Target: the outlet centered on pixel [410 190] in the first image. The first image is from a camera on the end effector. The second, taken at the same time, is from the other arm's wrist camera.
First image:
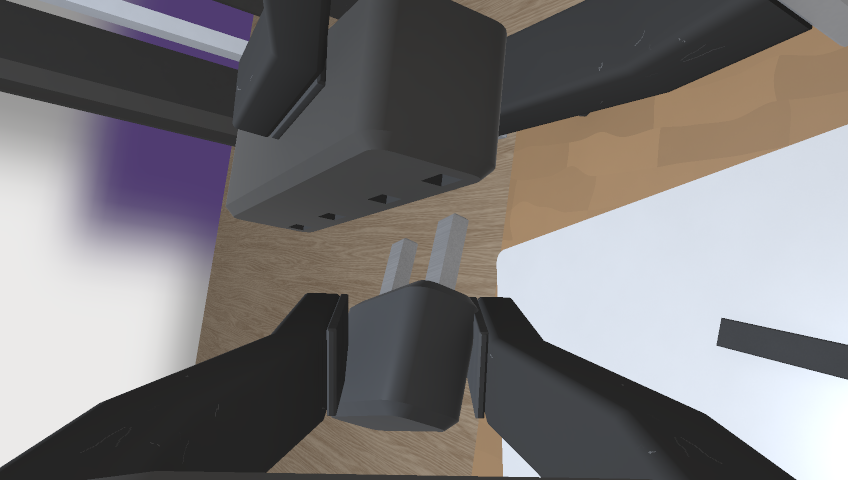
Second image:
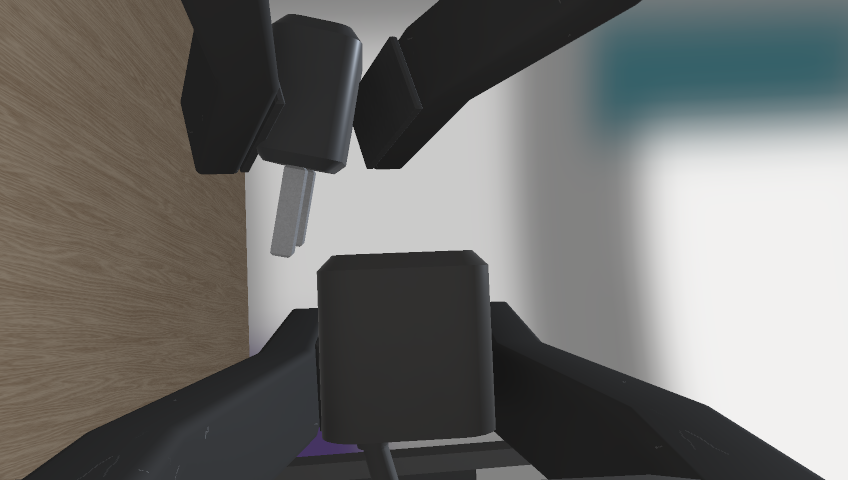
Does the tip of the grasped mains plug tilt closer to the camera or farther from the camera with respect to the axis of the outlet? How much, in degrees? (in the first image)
13° farther

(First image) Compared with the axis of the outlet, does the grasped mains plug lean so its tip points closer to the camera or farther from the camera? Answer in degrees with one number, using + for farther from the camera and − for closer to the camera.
13

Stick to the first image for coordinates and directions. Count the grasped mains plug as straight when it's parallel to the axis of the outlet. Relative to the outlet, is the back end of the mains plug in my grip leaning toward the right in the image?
No

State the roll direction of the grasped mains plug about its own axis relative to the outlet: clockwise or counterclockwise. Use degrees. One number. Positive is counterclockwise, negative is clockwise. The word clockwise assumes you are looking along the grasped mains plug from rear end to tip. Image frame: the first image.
2

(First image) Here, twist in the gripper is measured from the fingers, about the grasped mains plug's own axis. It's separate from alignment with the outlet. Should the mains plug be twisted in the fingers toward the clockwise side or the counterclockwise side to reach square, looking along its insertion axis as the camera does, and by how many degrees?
the counterclockwise side, 30 degrees

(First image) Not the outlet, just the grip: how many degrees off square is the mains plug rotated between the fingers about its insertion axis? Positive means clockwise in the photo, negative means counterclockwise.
30°

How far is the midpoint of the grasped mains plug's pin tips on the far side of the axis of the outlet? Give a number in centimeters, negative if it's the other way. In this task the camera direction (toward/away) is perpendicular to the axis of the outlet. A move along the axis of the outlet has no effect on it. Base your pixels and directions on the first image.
2.6

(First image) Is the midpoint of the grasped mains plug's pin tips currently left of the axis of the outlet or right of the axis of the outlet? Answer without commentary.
right

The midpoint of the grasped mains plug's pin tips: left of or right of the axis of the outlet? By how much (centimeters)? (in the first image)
0.5 cm right

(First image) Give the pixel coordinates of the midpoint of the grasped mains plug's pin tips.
(428,231)

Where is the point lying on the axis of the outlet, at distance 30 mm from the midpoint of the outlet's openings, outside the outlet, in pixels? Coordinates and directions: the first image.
(393,344)

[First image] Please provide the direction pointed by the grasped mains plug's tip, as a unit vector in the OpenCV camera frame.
[0.21, -0.90, 0.39]

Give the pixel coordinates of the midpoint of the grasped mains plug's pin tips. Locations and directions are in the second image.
(288,249)

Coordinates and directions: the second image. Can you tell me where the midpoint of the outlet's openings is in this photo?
(366,256)

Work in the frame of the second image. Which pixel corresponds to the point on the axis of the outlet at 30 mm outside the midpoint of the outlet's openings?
(360,95)

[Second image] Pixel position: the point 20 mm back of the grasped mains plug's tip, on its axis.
(304,156)

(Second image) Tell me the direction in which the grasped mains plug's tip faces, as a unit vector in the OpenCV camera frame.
[-0.18, 0.98, 0.07]

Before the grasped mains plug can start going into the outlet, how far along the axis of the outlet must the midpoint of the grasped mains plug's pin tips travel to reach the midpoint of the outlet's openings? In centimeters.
0.3 cm

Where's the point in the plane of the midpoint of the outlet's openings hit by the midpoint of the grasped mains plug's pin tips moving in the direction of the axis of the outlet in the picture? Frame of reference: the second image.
(289,262)

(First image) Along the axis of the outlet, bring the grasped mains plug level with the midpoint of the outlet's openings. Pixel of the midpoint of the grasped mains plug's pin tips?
(429,220)

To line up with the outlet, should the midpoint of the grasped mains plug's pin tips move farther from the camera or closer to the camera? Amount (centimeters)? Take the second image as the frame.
2.1 cm closer

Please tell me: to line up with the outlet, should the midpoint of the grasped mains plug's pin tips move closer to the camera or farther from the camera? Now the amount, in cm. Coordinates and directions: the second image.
2.1 cm closer
